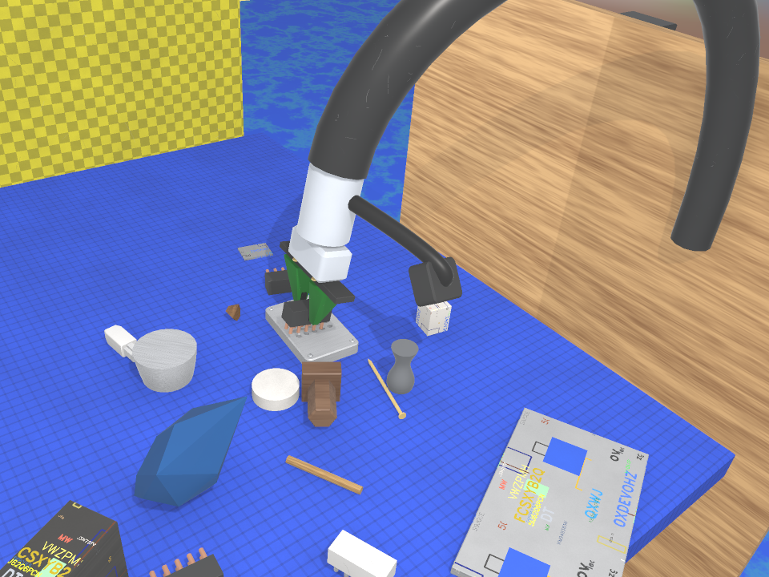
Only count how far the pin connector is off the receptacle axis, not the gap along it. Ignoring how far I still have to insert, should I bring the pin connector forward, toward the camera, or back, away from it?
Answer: I should bring it back.
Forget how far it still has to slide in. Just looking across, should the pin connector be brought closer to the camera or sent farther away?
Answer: farther away
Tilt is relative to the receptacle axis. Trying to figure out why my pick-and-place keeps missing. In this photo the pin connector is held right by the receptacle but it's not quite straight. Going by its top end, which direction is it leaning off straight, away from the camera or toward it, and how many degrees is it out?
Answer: Away from the camera, 6°
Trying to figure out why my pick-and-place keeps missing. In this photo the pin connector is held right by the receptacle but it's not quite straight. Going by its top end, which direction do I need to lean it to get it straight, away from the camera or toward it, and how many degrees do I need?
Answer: Toward the camera, 6°
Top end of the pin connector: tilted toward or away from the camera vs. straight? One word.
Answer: away
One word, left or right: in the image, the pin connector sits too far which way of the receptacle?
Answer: left
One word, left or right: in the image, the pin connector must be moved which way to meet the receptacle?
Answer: right
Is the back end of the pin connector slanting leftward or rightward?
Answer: It slants rightward.
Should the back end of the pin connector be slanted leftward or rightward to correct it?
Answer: It should be slanted leftward.
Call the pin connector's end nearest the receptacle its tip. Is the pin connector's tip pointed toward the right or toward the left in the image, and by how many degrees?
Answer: Toward the left, 9°
